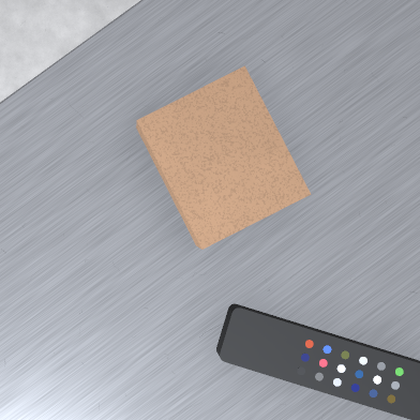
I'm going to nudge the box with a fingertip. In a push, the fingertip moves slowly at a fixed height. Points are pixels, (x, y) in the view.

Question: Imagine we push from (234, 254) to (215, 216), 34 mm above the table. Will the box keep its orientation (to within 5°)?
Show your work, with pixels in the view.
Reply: In the view, it goes mostly up.
The center of mass is at (219, 159).
The push's line passes left of the center of mass.
Pushing up, left of the center of mass, turns it clockwise.
Answer: No.
